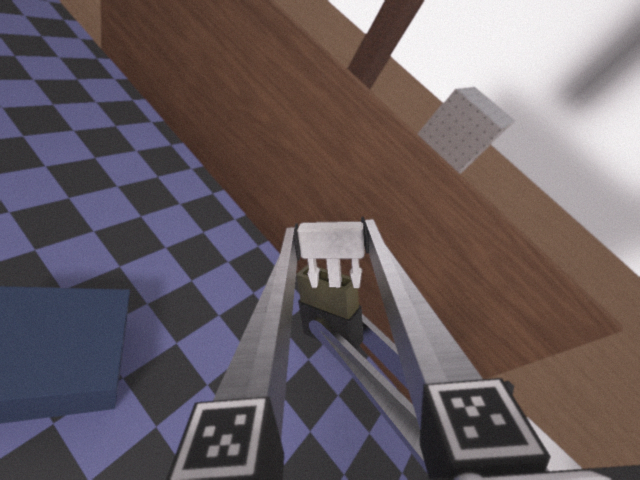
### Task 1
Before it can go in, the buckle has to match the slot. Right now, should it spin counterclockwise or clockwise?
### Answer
clockwise

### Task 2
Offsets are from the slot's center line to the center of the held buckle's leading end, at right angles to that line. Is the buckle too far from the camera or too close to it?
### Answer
Too close to the camera, by 9.4 mm.

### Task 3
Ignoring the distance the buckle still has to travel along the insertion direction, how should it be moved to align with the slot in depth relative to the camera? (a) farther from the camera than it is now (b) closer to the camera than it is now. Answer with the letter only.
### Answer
a

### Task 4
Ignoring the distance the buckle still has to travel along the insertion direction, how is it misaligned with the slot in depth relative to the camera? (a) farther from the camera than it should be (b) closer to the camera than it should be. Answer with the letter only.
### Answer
b

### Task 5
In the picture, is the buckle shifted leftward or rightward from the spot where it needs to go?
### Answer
It's shifted rightward.

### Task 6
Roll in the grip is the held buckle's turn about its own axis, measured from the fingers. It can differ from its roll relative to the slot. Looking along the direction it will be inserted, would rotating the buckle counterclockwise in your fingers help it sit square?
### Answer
Yes

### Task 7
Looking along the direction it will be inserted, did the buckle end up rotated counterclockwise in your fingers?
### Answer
No
